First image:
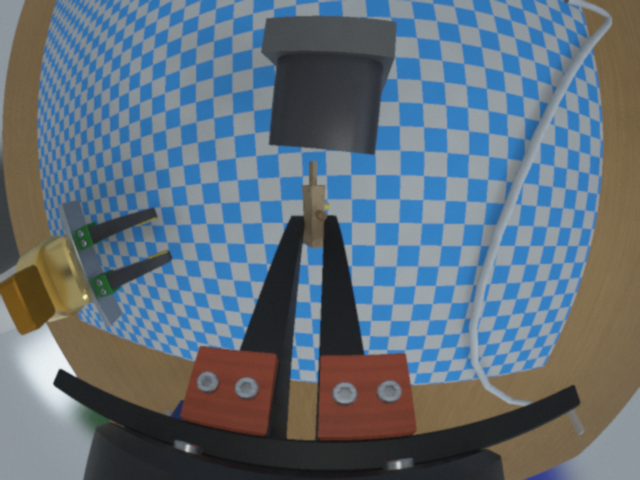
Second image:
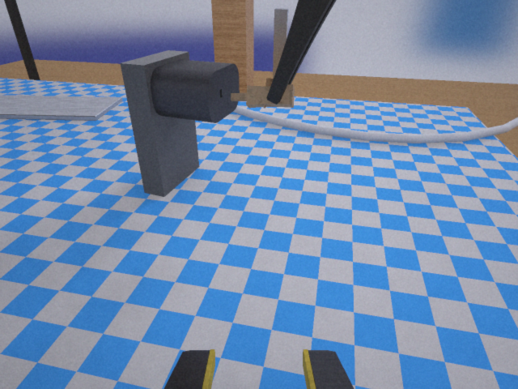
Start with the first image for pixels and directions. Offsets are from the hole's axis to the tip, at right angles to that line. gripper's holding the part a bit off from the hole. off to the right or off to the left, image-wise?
to the right
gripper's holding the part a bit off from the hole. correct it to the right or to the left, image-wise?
to the left
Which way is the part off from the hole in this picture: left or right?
right
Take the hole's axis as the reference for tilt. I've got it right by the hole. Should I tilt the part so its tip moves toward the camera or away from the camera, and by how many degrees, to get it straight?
Tip toward the camera, 6°
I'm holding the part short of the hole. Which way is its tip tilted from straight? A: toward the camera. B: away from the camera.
B
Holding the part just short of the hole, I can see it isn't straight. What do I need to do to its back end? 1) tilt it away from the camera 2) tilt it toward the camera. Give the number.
1
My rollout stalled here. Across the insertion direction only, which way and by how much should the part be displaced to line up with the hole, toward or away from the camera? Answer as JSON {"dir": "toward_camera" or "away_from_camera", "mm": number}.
{"dir": "toward_camera", "mm": 1}
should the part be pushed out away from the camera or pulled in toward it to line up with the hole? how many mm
pulled in toward the camera, 1 mm
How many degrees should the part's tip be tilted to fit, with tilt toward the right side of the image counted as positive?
6°
